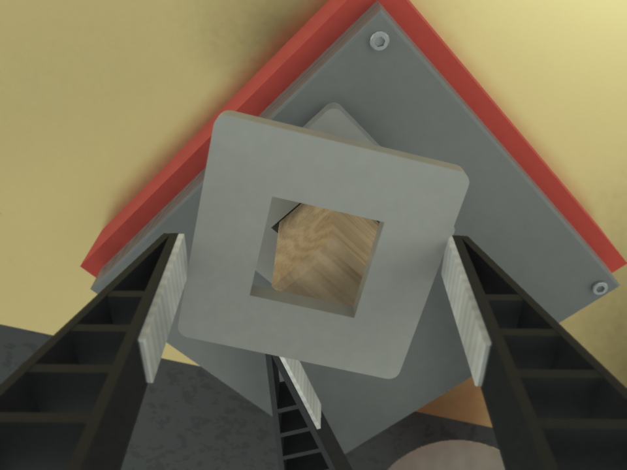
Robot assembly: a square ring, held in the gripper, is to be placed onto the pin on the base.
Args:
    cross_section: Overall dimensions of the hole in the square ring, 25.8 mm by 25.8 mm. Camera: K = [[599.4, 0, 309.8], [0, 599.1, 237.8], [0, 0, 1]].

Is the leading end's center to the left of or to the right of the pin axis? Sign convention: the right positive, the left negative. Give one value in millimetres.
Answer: -4.0

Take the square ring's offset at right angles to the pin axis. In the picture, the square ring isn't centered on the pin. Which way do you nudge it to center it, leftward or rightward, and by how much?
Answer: Rightward, 4.0 mm

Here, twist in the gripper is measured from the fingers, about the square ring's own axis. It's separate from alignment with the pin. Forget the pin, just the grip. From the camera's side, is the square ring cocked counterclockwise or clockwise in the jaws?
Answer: clockwise

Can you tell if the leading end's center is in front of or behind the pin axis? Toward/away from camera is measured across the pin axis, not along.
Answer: In front

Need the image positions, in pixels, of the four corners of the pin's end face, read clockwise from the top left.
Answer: (281, 291), (332, 250), (380, 293), (329, 330)

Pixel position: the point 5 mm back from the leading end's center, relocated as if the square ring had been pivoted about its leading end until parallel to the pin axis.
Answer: (315, 261)

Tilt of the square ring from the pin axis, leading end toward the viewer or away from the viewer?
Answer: Away

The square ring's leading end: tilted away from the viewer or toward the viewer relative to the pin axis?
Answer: Away

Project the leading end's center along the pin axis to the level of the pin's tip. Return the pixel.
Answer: (315, 235)

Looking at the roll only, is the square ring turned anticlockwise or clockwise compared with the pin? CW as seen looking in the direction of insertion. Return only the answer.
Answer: Anticlockwise

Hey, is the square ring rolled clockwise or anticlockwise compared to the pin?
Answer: Anticlockwise

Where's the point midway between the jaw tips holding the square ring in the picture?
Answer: (315, 253)

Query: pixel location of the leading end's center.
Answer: (315, 250)

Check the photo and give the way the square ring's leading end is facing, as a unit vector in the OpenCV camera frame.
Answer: [0.01, -0.41, 0.91]

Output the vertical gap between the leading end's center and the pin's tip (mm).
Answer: 6.7 mm

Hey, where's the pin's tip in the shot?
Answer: (331, 292)
